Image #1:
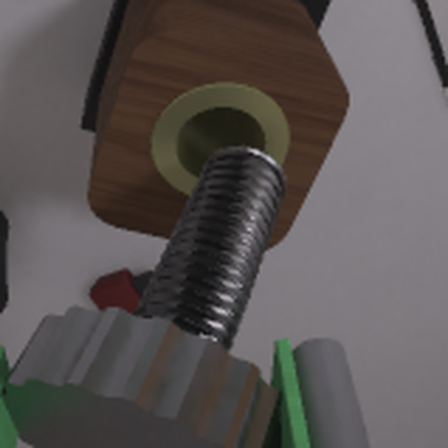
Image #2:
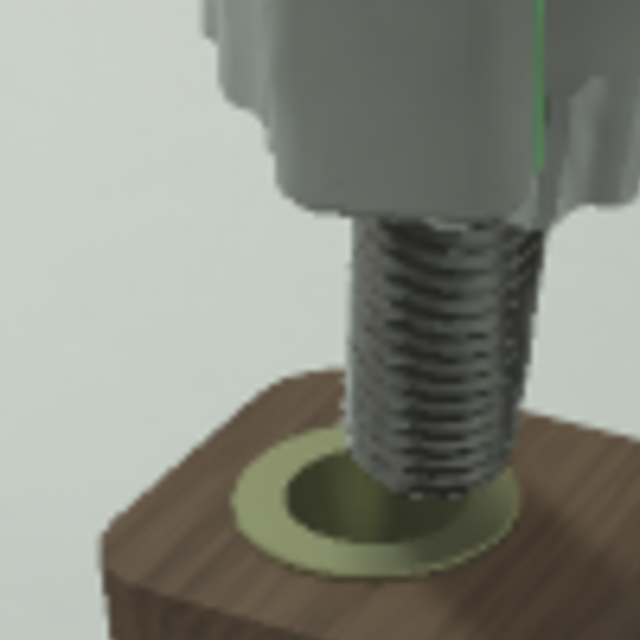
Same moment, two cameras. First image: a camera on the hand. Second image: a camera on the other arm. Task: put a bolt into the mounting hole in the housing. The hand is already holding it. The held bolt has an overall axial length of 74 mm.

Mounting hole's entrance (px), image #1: [220, 145]
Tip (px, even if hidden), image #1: [246, 175]
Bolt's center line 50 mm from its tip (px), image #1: [173, 351]
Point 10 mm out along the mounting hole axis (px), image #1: [224, 170]
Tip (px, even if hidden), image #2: [430, 433]
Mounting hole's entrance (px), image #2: [376, 493]
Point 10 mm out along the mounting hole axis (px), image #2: [373, 414]
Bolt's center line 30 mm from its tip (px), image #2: [448, 248]
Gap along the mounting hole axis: 4.9 mm
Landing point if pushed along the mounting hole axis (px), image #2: [431, 471]
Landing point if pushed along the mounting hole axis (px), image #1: [243, 163]
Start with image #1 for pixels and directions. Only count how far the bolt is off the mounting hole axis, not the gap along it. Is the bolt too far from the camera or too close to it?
Too far from the camera, by 6.2 mm.
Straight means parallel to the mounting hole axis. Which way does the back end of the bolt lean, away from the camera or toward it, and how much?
Away from the camera, 5 degrees.
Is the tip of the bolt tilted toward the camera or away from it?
toward
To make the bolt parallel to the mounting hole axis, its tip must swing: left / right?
Left
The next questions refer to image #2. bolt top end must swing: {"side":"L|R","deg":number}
{"side":"L","deg":4}
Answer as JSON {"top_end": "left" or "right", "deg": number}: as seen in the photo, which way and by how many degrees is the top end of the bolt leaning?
{"top_end": "right", "deg": 4}
